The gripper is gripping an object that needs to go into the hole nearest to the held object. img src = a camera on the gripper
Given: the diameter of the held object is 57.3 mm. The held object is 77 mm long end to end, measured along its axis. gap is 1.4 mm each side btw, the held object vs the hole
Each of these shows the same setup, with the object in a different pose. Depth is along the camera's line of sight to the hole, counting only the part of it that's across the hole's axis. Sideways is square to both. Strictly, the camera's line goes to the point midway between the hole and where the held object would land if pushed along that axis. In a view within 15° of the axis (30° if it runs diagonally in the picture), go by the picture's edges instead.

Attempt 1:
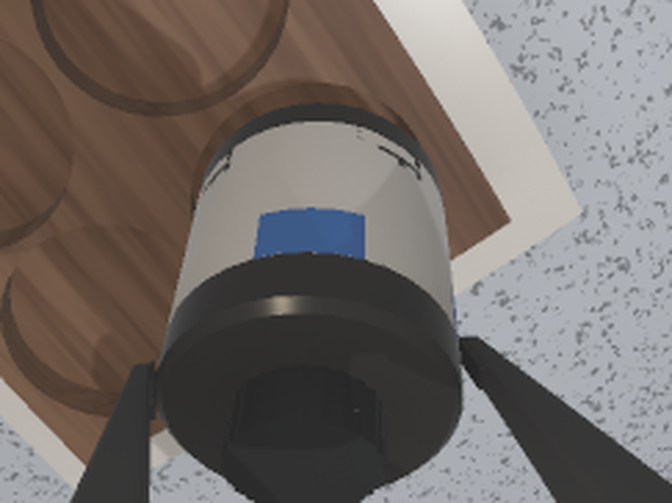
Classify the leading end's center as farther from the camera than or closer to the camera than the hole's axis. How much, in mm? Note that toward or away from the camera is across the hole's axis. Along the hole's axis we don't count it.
2 mm closer
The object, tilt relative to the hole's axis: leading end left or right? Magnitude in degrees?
11° right
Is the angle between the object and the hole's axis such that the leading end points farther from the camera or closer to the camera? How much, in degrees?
12° closer
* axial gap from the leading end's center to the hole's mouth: 8 mm

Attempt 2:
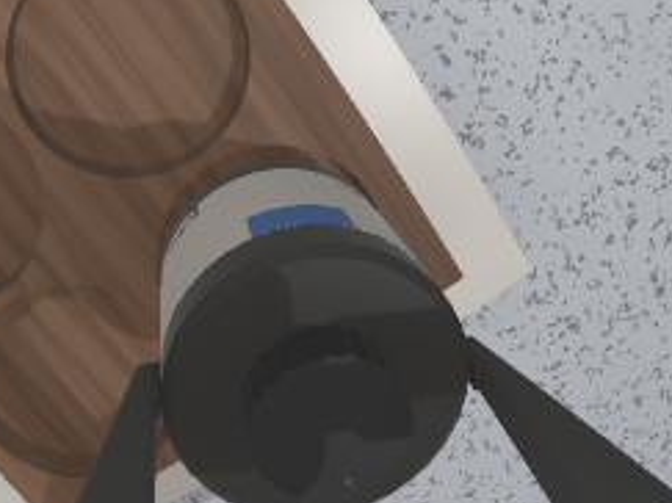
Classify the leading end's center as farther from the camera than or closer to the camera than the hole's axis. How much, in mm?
0 mm
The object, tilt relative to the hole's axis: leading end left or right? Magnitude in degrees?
0°
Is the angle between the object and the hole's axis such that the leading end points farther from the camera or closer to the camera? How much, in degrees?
0°
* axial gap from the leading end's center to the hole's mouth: 9 mm

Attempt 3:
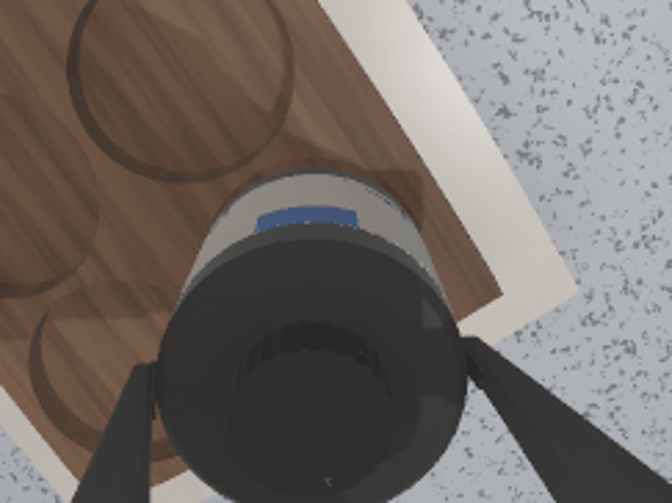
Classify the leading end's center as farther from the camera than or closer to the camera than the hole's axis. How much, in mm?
3 mm closer
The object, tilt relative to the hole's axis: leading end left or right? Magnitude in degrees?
0°
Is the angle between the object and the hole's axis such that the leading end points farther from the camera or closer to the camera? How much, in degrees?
2° farther
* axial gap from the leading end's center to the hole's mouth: 18 mm

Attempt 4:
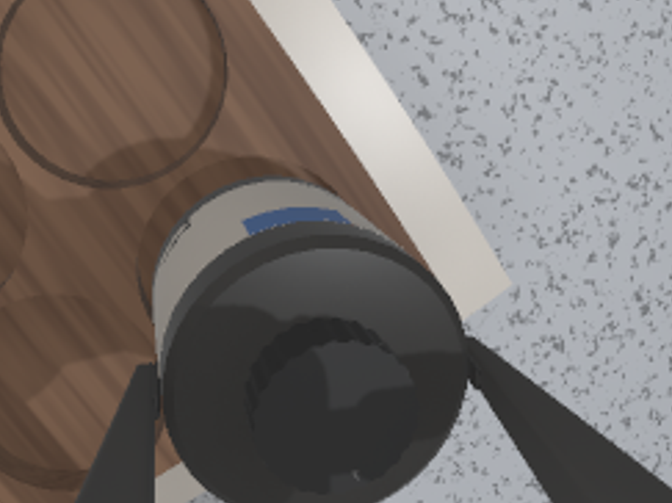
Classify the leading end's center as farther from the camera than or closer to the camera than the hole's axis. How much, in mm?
2 mm farther
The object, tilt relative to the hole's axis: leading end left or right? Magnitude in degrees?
2° left
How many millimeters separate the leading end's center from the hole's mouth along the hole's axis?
Can't tell exactly from this far: about 2 to 27 mm. A closer look would settle it.

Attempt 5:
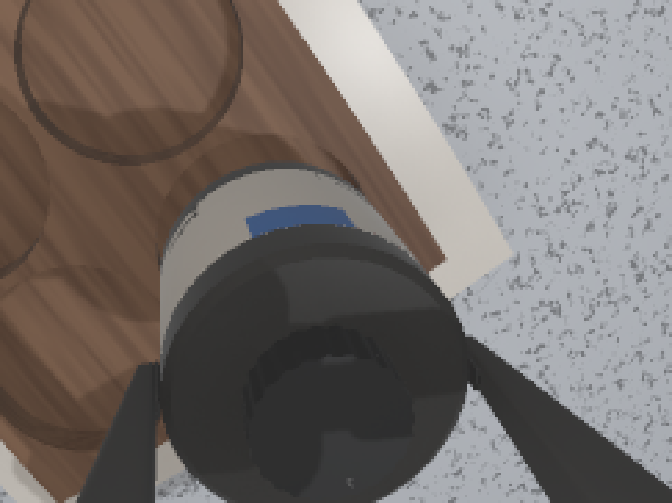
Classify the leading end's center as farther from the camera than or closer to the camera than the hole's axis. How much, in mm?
0 mm
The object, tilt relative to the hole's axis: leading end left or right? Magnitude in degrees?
0°
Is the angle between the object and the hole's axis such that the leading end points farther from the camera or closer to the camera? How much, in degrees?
0°
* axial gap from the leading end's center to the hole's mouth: 24 mm

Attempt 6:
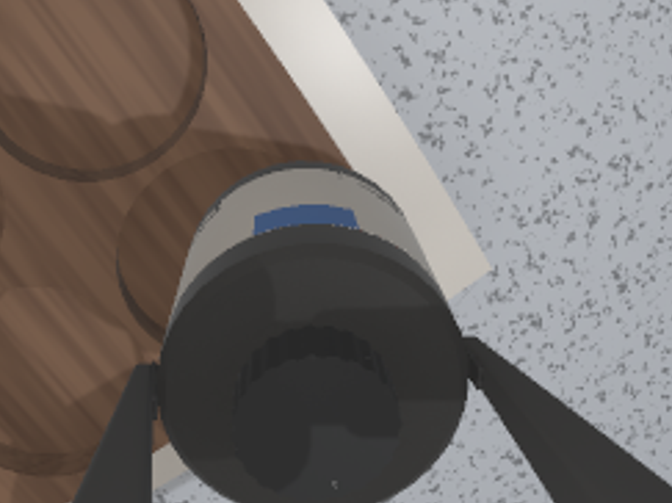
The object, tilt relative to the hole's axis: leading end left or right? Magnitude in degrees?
8° right
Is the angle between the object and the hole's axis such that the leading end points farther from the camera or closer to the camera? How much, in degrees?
4° farther
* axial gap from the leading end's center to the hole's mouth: 13 mm

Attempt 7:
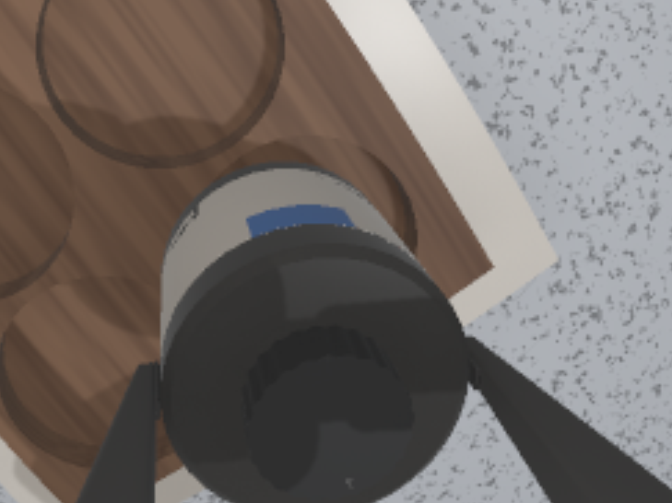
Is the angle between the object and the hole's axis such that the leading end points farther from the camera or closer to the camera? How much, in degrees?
1° farther
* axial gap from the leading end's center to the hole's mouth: 8 mm

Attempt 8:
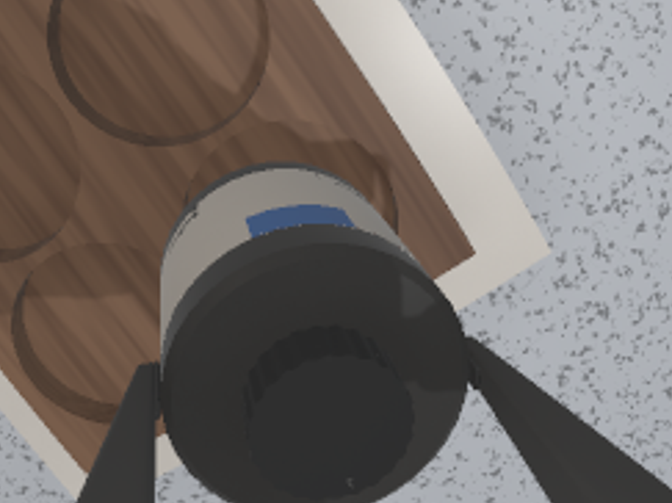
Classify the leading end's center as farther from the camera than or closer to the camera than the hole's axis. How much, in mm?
3 mm farther
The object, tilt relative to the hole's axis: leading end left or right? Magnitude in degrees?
8° left
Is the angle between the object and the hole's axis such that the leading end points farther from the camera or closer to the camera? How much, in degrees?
1° farther
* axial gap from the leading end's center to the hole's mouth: 26 mm
